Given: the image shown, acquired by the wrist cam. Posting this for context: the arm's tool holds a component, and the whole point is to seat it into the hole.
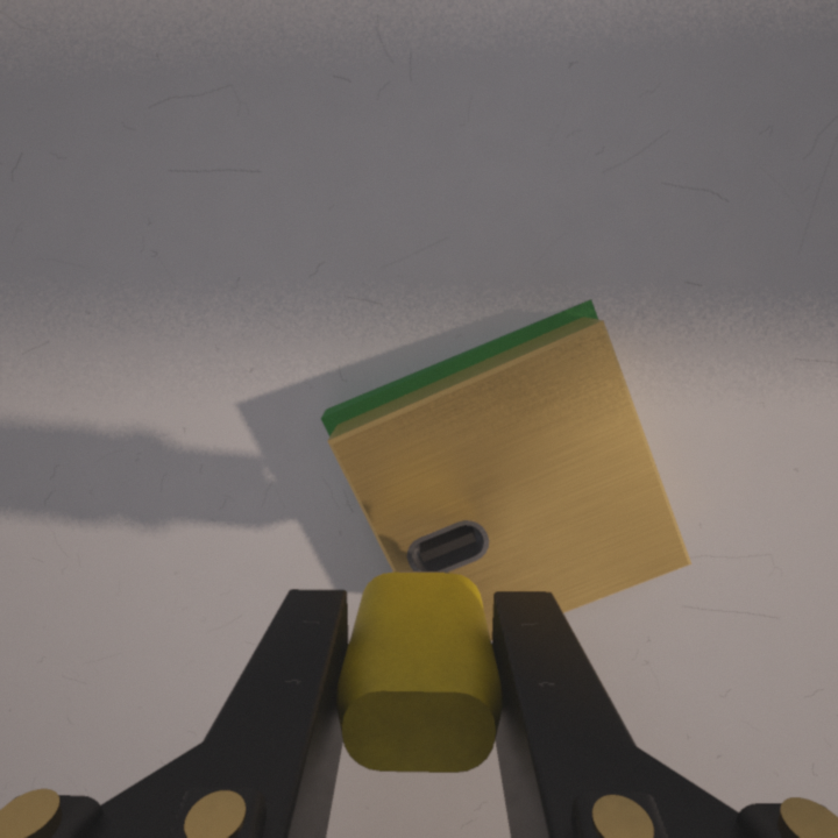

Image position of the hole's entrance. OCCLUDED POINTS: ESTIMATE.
(447, 549)
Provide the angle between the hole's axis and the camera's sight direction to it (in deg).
27
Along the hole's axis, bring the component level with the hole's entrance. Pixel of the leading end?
(421, 567)
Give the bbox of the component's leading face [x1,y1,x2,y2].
[383, 570, 459, 605]
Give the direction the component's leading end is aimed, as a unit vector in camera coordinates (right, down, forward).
[0.01, -0.11, 0.99]
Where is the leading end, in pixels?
(421, 587)
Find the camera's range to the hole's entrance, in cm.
11.7 cm
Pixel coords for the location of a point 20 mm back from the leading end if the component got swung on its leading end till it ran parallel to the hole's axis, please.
(421, 654)
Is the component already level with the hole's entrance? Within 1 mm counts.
no
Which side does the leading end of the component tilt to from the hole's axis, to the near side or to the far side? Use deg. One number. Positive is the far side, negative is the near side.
7
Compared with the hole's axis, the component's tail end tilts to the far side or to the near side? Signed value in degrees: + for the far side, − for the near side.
-7
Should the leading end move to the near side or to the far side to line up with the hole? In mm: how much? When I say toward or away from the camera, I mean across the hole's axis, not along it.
4 mm to the near side
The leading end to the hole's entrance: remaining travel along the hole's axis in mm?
8 mm
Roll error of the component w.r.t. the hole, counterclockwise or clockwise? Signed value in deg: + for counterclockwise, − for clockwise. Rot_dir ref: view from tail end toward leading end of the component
-24
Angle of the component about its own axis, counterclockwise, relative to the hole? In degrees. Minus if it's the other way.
-24
